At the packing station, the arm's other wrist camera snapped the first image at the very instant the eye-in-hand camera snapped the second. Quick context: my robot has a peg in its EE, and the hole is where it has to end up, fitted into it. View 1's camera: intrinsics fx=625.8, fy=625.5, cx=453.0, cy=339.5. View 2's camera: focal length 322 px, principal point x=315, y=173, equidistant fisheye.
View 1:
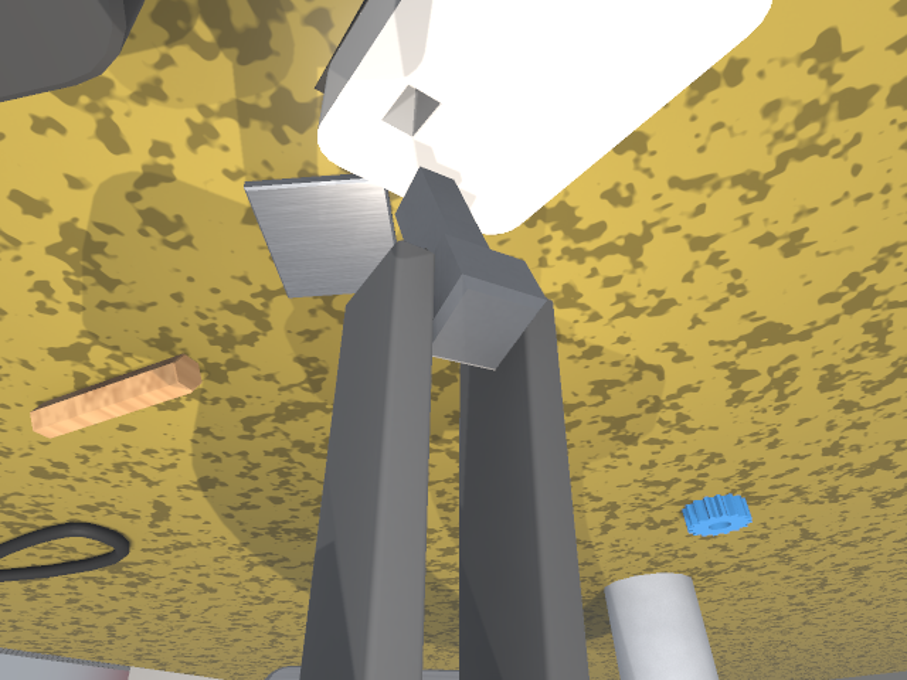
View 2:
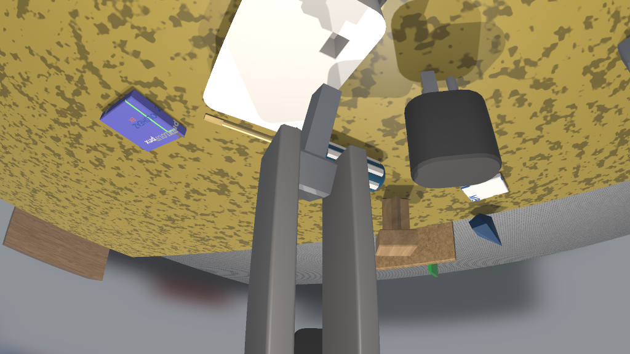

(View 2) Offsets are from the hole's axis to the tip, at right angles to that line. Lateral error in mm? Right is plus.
-3 mm
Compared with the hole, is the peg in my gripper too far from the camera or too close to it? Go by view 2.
It's too far from the camera.
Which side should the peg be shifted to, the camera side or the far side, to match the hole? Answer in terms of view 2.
The camera side, 2 mm.
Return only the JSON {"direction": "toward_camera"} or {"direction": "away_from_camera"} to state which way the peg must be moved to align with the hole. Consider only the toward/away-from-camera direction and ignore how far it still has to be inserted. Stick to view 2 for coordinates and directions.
{"direction": "toward_camera"}
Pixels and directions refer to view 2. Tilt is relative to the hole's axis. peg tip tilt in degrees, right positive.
14.6
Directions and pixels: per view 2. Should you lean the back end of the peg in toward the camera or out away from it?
toward
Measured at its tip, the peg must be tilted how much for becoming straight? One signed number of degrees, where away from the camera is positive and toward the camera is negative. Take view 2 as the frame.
+16.3°
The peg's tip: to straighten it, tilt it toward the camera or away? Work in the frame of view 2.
Away, by 16.3°.
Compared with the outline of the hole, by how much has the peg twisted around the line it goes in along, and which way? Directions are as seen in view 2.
Anticlockwise, 3.9°.
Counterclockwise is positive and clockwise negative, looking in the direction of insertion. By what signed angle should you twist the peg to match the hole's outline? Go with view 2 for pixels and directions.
-3.9°
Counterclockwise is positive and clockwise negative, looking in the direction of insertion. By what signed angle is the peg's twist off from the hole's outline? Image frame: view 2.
+3.9°
